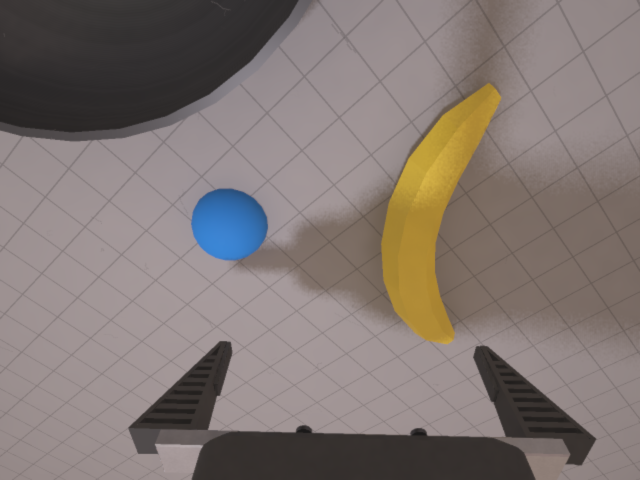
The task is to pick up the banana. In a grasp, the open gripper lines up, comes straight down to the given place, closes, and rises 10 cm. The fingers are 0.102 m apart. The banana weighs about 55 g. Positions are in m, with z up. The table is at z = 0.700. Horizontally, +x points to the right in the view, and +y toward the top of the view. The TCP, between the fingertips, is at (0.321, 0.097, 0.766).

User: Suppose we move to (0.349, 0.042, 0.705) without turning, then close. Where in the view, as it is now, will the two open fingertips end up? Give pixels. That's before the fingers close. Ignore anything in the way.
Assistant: (307, 341) and (471, 344)

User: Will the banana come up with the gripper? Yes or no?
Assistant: No
